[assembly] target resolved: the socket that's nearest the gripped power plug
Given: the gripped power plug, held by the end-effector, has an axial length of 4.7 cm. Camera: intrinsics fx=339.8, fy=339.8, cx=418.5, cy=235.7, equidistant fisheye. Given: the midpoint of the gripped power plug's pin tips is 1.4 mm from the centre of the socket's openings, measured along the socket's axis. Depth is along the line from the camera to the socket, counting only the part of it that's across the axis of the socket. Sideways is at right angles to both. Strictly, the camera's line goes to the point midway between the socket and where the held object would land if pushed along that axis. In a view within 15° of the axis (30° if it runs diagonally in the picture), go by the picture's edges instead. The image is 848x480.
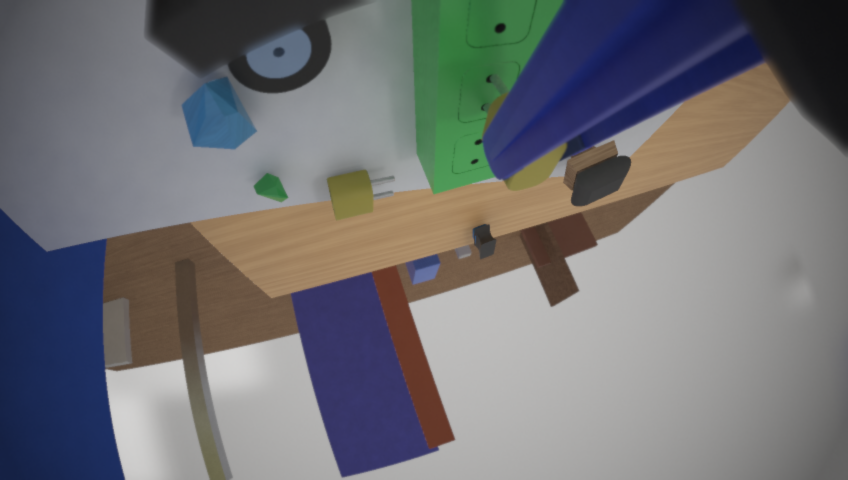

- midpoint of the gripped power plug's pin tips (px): (490, 91)
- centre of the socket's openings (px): (488, 93)
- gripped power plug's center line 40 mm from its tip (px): (530, 155)
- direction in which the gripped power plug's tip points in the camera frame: [-0.31, -0.87, 0.39]
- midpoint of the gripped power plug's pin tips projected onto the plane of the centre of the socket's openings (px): (488, 90)
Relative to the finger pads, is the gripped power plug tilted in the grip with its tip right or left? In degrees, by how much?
0°
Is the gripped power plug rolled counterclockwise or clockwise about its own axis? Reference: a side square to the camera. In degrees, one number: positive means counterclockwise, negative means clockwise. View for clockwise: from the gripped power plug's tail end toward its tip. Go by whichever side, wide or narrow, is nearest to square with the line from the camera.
-34
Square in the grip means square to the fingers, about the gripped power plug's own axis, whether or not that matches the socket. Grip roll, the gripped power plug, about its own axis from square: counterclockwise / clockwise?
clockwise
